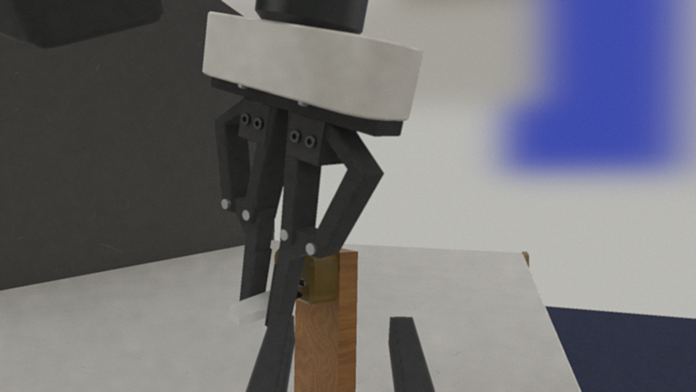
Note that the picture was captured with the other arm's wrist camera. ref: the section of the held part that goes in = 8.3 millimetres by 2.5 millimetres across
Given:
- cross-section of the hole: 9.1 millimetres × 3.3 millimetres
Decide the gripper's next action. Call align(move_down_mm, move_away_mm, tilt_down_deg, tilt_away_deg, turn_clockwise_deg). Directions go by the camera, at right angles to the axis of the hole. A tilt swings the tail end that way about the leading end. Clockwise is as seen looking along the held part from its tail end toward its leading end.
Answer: align(-4.6, -1.8, -11, 17, -19)

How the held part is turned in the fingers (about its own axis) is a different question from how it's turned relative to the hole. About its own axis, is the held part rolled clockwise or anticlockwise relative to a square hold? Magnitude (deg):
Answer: Hard to tell from this view: probably between 22.0° clockwise and 6.0° anticlockwise. A closer look or another angle would help.

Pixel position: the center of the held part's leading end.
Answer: (296, 292)

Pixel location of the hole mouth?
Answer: (300, 282)

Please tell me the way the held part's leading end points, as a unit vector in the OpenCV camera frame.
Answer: [0.61, -0.11, 0.78]

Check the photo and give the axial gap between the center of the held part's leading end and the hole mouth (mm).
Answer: 1.7 mm

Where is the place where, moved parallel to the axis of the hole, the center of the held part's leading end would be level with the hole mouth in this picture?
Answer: (299, 291)

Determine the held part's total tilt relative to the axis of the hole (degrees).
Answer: 20.4°
